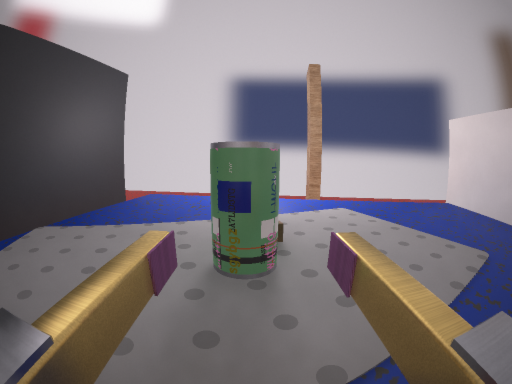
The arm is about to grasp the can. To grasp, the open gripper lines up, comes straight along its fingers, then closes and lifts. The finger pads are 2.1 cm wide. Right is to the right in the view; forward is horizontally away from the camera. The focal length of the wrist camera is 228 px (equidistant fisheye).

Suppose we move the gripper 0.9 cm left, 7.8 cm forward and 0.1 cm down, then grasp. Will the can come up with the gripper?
No.
